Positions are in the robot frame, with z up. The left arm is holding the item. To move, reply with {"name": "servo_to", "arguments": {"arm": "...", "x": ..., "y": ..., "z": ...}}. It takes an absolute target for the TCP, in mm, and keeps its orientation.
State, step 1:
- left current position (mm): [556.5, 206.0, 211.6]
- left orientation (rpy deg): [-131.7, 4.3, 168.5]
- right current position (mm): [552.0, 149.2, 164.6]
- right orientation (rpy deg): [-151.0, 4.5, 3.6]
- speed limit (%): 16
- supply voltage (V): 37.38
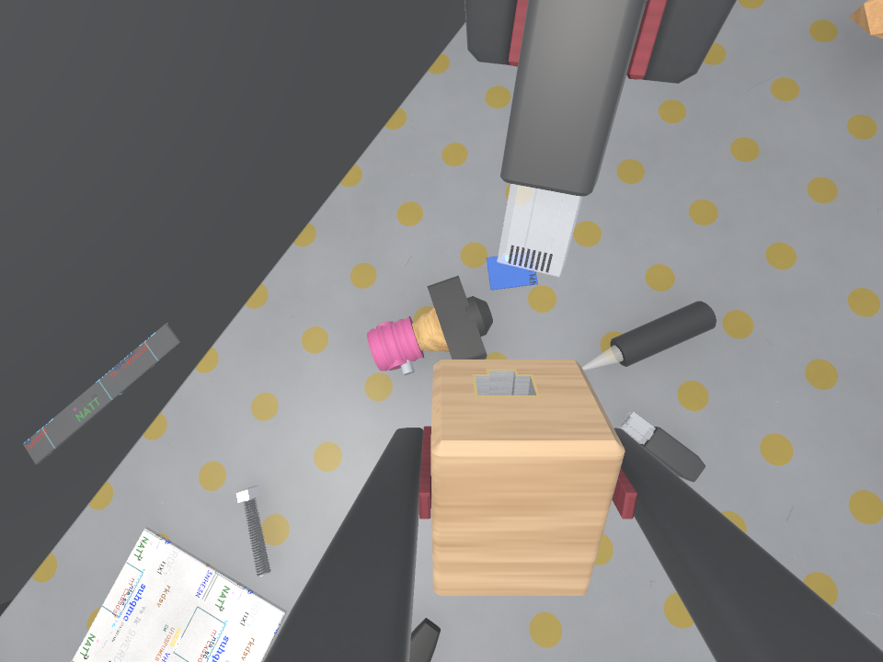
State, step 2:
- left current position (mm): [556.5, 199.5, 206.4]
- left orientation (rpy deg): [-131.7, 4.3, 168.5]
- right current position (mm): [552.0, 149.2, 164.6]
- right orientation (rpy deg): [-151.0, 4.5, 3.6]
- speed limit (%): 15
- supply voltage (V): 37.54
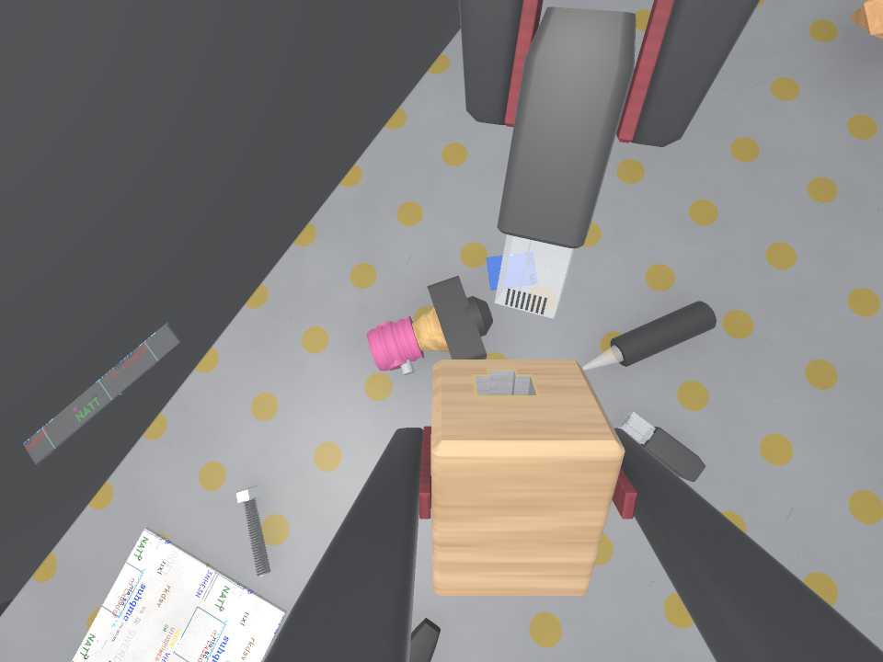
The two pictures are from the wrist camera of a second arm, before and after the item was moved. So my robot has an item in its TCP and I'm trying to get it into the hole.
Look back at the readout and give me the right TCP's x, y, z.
[552.0, 149.2, 164.6]
